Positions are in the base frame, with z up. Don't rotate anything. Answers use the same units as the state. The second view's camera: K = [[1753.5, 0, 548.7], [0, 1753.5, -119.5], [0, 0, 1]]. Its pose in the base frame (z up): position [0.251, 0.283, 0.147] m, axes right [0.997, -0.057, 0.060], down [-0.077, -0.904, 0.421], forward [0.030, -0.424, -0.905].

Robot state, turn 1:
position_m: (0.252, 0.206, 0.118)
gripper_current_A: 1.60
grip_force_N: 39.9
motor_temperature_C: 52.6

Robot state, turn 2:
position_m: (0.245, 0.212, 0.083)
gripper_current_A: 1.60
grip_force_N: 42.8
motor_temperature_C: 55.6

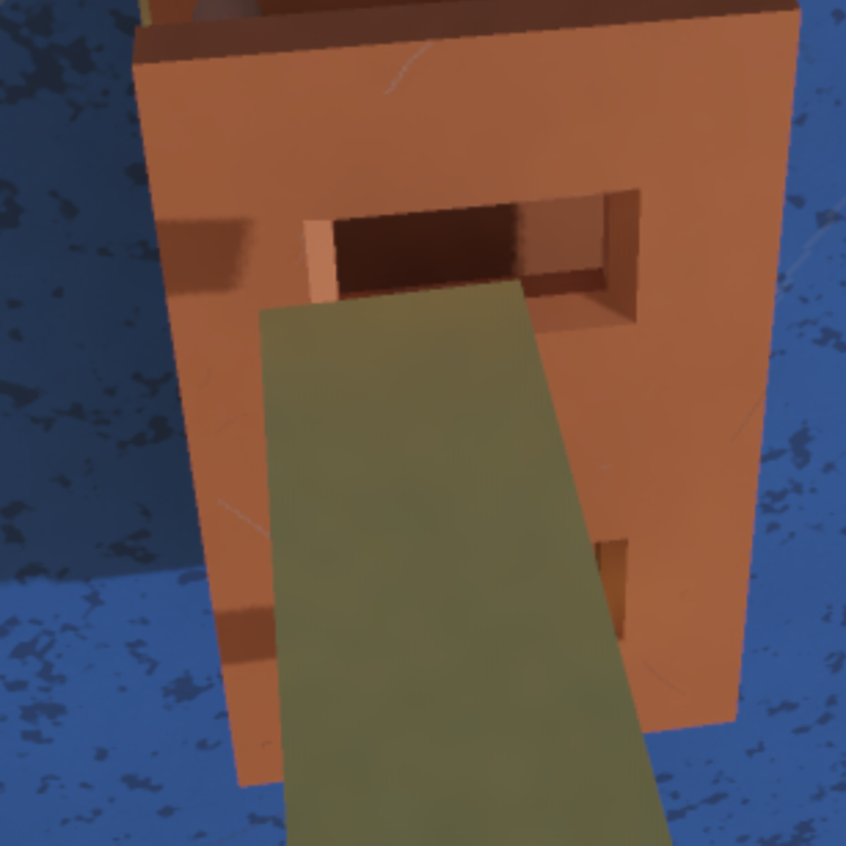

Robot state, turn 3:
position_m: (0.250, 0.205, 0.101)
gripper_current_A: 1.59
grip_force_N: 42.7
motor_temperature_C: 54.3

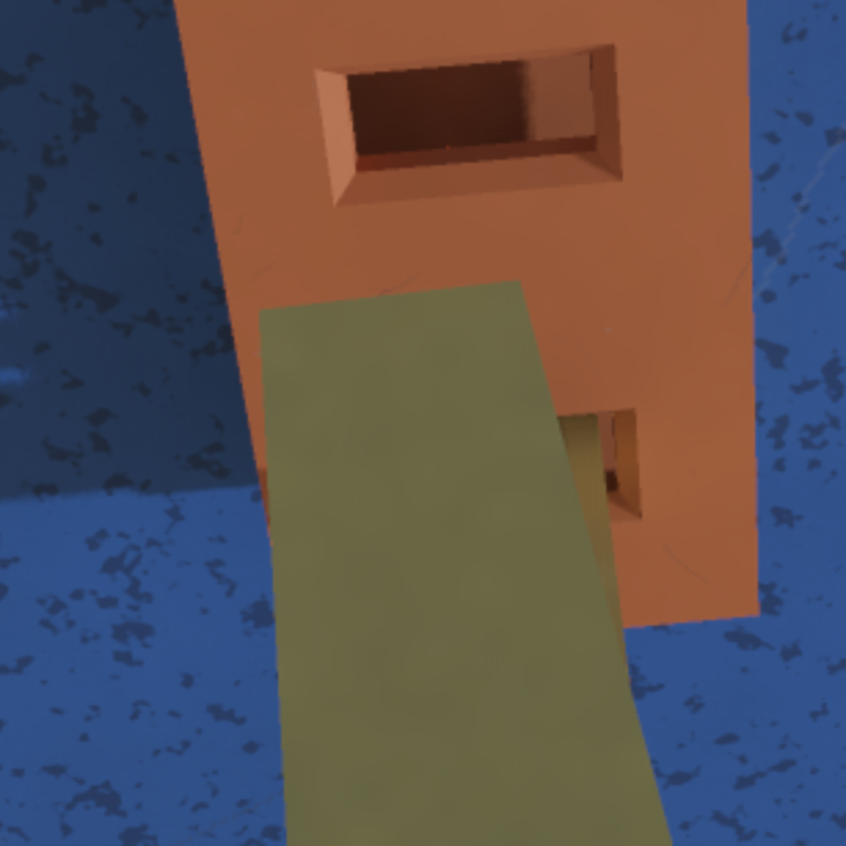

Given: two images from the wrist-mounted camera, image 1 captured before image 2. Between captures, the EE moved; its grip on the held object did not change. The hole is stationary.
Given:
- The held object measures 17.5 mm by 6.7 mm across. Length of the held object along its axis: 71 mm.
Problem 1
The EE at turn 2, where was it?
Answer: (0.245, 0.212, 0.083)

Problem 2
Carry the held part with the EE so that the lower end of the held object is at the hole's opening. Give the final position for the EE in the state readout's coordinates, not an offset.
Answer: (0.256, 0.204, 0.074)

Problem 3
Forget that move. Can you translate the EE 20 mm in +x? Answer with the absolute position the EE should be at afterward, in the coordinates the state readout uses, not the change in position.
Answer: (0.270, 0.205, 0.101)

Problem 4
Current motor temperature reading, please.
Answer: 54.3 C
